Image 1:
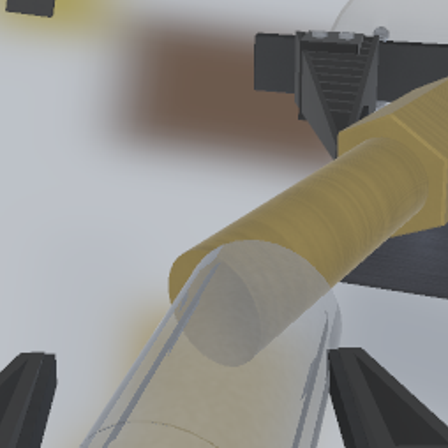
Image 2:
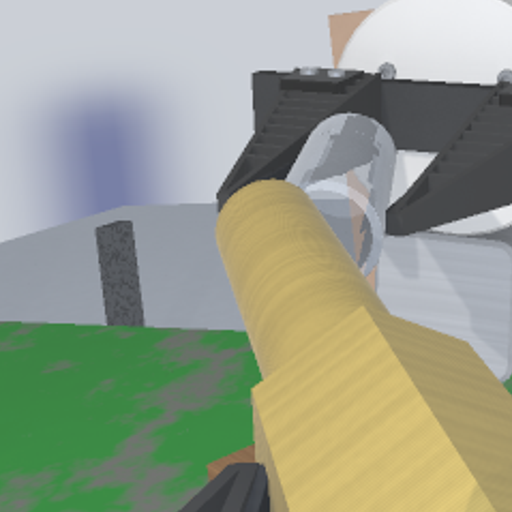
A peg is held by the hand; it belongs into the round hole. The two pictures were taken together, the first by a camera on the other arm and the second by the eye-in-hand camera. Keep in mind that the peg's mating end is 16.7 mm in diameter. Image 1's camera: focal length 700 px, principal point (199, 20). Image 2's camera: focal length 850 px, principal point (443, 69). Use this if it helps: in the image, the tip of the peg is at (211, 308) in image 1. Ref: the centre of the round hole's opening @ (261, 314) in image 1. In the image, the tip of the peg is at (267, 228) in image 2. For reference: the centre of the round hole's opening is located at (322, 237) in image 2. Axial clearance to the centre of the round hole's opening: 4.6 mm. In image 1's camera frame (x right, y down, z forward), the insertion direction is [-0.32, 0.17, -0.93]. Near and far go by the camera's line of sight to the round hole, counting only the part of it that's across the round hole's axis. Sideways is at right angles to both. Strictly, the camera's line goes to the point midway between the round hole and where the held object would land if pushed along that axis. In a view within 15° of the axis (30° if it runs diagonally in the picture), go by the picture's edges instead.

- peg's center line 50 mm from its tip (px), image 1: (376, 186)
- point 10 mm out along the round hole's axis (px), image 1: (278, 274)
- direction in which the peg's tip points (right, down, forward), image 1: [-0.65, 0.16, -0.74]
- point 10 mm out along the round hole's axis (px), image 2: (314, 262)
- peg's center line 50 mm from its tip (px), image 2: (351, 393)
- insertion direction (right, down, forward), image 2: [-0.01, -0.19, 0.98]
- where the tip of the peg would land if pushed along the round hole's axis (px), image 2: (273, 218)
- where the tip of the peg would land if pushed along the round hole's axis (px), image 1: (201, 327)
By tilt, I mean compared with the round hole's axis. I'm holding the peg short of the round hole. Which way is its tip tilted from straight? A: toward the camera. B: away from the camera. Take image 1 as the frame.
B
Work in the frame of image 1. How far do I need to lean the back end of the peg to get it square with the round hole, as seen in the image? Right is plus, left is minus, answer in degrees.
-19°
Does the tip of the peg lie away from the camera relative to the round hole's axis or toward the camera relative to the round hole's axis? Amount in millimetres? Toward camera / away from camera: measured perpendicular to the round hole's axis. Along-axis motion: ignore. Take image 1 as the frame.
away, 7 mm
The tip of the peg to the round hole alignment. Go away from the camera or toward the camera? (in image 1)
toward
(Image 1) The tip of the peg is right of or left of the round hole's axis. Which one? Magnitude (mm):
left, 6 mm
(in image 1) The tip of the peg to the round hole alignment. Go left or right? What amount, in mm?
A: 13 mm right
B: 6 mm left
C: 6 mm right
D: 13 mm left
C
